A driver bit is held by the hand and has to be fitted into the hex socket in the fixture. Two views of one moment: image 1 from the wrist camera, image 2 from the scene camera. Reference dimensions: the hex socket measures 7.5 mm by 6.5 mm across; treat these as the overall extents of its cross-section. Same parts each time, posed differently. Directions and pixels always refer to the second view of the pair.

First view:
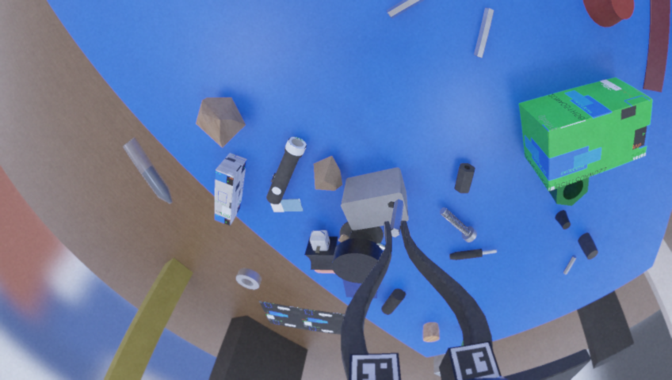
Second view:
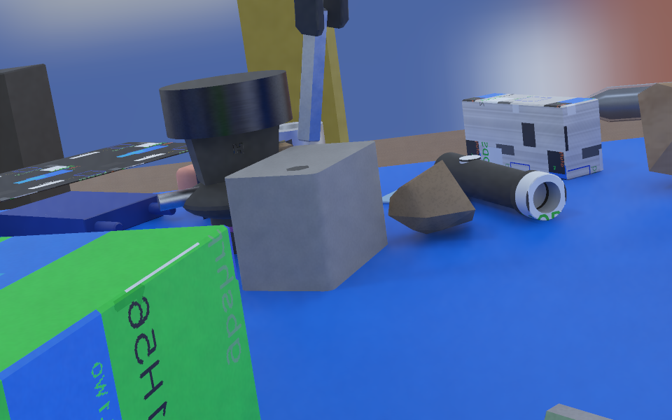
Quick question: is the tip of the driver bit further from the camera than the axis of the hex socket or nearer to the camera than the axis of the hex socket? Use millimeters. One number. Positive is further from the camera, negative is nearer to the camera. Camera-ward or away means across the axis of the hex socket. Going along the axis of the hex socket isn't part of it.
-10.2
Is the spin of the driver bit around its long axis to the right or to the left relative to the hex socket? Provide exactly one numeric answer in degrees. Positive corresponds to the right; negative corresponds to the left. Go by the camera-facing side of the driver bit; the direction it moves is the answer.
-3.4
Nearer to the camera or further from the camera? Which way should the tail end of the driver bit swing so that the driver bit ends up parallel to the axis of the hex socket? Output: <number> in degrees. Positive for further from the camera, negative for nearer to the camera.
1.1
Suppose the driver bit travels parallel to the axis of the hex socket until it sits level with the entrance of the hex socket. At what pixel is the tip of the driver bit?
(313, 172)
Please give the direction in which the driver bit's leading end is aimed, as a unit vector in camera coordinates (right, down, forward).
[-0.06, 0.97, 0.23]
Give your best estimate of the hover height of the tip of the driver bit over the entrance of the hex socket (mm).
9.3 mm

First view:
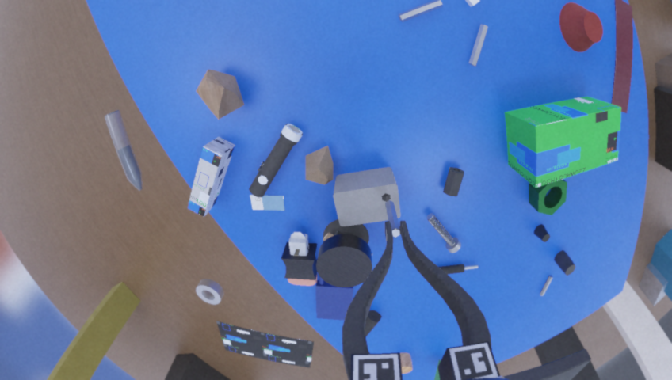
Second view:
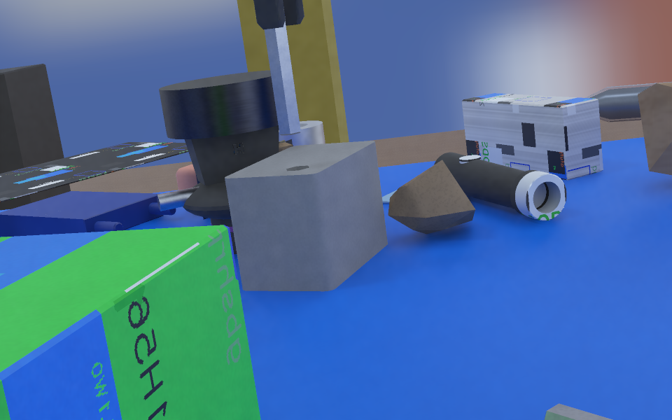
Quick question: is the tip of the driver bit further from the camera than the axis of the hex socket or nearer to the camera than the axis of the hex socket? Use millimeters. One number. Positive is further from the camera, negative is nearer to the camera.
-1.1
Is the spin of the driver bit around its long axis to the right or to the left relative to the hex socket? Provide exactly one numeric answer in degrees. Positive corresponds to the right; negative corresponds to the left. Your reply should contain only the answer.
-3.6
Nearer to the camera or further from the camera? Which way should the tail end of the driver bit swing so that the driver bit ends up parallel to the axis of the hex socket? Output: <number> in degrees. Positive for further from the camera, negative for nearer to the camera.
0.1
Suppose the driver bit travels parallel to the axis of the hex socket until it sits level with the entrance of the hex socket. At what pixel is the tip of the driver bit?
(295, 169)
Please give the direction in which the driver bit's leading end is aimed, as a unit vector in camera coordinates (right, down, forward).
[0.13, 0.97, 0.22]
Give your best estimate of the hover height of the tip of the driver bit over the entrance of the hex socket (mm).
10.6 mm

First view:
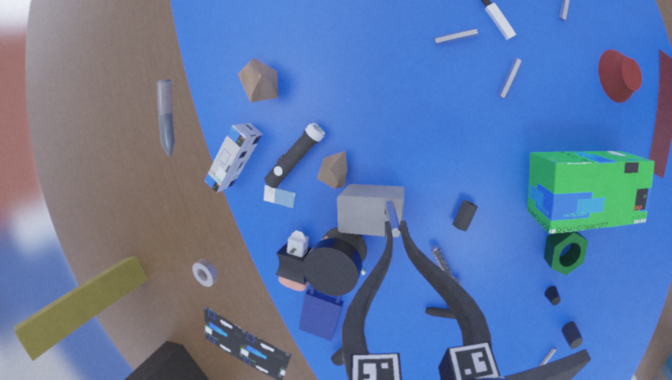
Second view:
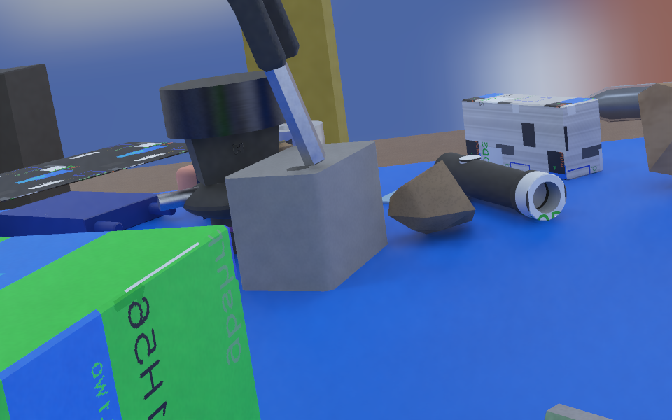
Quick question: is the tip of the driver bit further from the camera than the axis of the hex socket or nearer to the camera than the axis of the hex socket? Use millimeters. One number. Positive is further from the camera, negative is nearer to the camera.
-3.1
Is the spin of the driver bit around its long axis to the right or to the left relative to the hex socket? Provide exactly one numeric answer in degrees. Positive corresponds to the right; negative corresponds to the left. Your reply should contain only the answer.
-15.2
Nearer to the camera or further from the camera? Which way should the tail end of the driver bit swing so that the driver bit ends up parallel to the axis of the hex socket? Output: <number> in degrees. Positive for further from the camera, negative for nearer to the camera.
6.8
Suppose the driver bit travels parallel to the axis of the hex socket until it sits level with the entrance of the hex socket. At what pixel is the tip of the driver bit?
(316, 167)
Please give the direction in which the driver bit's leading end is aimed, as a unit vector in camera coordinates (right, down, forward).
[0.37, 0.87, 0.33]
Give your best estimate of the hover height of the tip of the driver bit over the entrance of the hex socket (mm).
1.8 mm

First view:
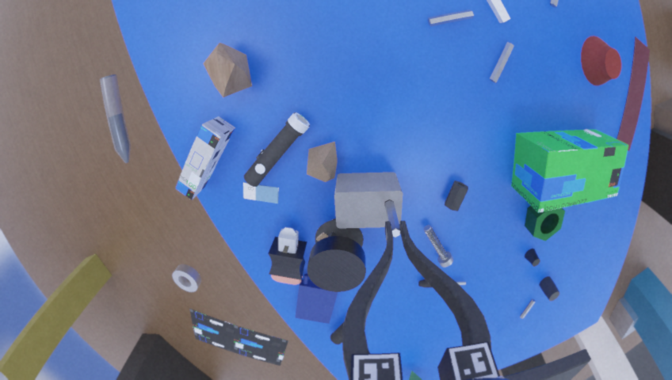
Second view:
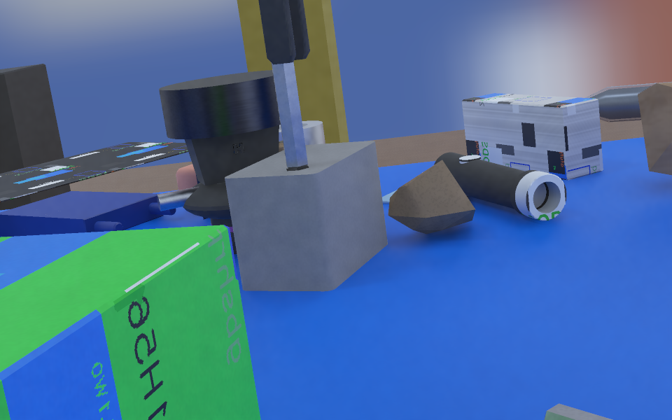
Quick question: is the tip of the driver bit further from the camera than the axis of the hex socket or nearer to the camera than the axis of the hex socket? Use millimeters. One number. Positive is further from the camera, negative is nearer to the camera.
0.0
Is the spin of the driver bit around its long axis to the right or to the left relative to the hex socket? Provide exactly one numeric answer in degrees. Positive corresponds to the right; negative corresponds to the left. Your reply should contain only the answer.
0.0
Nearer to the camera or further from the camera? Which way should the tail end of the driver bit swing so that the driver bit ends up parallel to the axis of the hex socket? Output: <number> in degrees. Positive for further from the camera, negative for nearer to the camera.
0.0
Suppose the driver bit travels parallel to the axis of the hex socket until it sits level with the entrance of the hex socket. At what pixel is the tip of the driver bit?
(297, 168)
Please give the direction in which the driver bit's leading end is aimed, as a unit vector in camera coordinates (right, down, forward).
[0.13, 0.97, 0.22]
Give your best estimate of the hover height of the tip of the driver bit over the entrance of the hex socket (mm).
0.6 mm

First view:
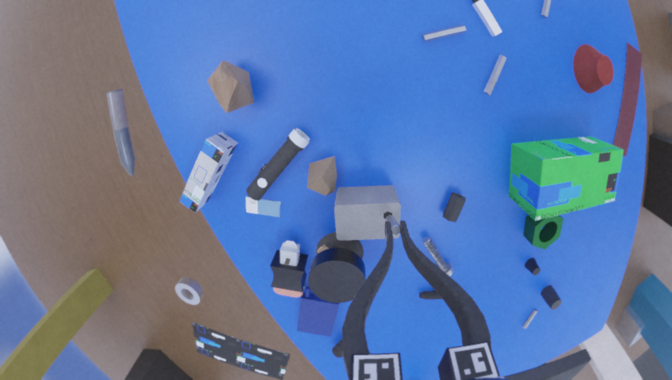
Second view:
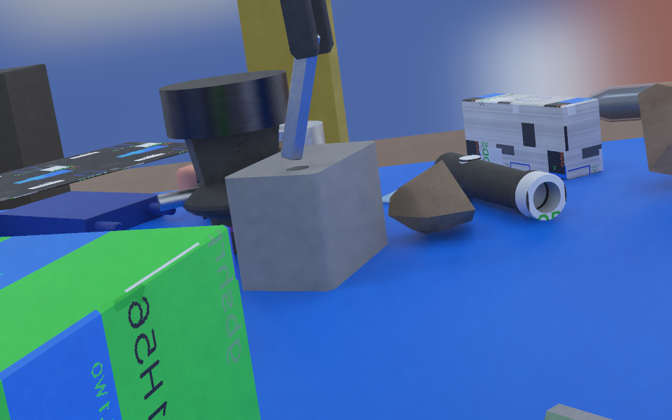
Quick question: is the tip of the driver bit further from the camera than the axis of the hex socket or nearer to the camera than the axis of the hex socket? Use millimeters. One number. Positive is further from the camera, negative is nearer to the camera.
-0.7
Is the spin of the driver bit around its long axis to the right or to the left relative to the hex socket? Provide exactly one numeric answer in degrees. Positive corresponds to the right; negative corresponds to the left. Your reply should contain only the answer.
-0.9
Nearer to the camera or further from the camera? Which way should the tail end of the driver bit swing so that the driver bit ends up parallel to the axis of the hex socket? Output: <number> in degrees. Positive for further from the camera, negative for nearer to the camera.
7.6
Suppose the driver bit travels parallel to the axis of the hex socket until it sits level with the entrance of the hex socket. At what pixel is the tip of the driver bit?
(292, 169)
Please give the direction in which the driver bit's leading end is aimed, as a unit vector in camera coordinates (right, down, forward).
[-0.15, 0.93, 0.33]
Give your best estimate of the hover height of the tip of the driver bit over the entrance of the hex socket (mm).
3.7 mm
